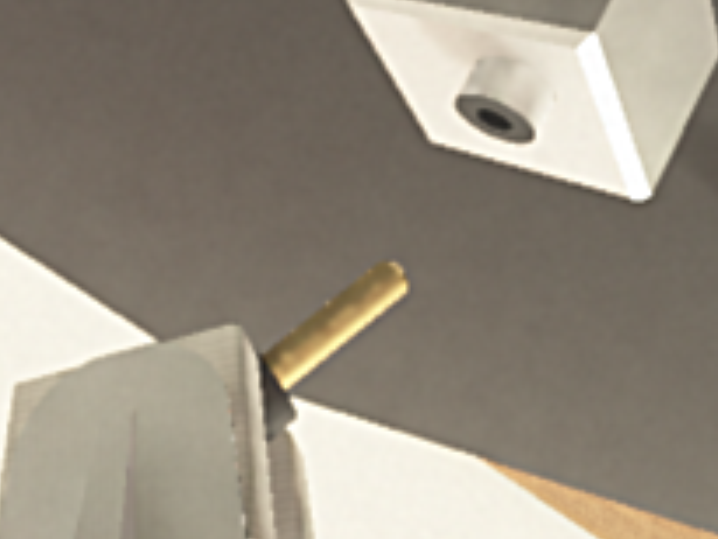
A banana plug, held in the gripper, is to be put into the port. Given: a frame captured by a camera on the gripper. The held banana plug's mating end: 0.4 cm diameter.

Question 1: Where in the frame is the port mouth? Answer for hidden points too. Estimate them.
[494, 119]
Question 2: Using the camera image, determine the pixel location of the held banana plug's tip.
[397, 272]
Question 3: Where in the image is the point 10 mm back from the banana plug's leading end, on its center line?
[325, 330]
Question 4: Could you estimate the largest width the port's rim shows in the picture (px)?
40 px
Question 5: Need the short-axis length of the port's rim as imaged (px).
16 px
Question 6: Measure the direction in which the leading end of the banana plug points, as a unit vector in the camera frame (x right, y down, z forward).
[0.79, -0.56, 0.25]
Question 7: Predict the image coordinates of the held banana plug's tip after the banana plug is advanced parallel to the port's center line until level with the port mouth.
[482, 117]
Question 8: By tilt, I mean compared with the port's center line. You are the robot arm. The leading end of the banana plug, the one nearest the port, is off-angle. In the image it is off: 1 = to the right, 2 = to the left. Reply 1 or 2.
1
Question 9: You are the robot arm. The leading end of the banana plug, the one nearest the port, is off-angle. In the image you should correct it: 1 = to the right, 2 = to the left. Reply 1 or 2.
2
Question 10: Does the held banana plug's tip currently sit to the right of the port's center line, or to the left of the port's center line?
Left
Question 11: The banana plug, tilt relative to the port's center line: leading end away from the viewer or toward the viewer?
Away
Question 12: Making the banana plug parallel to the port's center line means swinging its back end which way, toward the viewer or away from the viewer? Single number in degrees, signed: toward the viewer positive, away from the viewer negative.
-8
